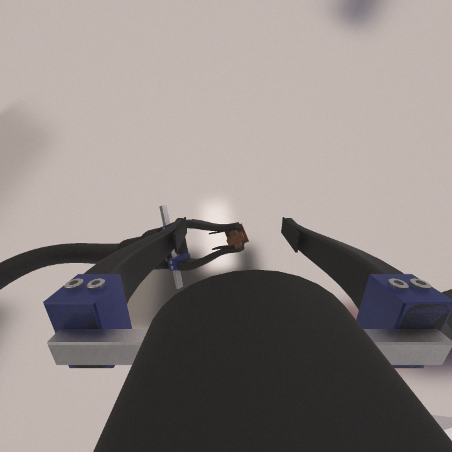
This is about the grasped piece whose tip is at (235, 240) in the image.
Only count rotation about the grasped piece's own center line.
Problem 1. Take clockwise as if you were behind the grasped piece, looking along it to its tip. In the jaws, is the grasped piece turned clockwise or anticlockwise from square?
clockwise

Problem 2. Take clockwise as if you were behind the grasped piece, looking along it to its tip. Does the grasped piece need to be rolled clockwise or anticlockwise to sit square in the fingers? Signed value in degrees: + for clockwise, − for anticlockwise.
-11.1

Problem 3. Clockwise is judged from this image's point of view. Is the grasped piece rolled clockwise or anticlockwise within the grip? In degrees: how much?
11.1° anticlockwise
